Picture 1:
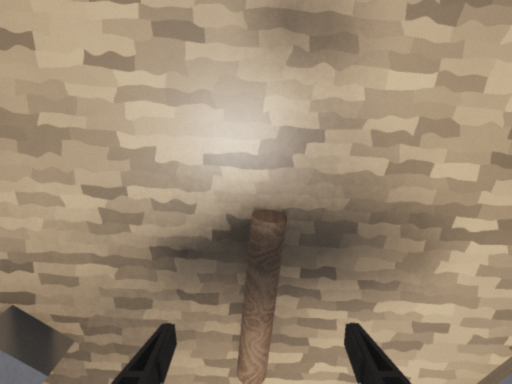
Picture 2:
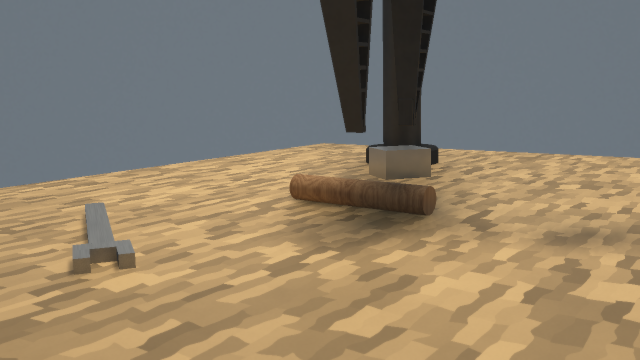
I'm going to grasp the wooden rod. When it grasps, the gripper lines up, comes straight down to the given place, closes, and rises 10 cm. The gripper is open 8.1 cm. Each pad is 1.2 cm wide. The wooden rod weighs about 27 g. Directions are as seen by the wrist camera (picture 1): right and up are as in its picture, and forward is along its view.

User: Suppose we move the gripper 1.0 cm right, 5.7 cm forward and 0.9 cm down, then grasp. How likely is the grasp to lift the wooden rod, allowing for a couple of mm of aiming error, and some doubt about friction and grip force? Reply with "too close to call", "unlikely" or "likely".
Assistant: likely

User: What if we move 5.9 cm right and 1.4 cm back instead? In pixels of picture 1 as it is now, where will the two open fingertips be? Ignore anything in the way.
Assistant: (302, 348) and (489, 348)

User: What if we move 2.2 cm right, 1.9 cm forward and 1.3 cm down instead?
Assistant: (225, 339) and (373, 339)

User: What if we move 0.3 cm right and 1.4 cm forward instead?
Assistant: (189, 320) and (342, 320)

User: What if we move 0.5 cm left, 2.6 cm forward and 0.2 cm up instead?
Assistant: (180, 308) and (322, 308)

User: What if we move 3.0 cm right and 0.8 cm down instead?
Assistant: (237, 350) and (406, 350)

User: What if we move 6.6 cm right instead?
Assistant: (312, 333) and (481, 333)
